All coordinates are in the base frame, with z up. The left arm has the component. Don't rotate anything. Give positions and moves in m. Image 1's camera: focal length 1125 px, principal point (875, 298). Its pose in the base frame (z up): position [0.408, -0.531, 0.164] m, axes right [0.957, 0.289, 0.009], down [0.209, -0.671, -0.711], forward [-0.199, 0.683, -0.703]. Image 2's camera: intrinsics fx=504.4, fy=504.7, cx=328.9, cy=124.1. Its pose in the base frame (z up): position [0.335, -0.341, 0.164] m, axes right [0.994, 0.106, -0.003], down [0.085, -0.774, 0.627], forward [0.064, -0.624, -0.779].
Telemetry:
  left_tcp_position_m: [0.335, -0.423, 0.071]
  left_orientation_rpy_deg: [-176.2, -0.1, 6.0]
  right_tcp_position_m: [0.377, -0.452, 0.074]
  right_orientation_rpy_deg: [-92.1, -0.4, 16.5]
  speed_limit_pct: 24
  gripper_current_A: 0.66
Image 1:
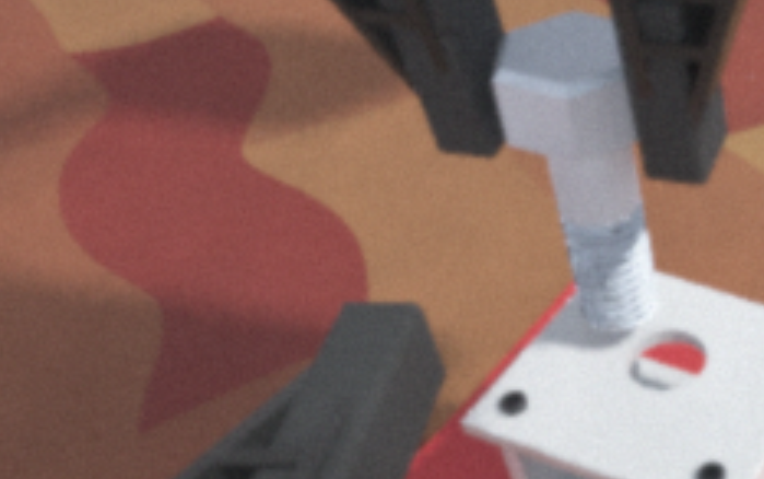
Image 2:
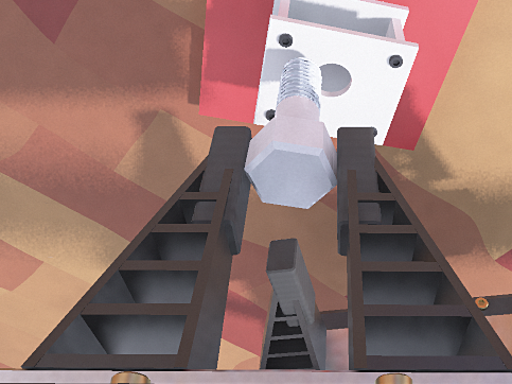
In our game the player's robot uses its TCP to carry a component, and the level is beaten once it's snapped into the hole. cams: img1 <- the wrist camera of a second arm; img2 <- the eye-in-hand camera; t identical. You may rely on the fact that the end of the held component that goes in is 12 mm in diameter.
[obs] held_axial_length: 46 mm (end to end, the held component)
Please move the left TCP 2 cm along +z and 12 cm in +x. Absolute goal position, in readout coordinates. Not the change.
[0.455, -0.423, 0.091]
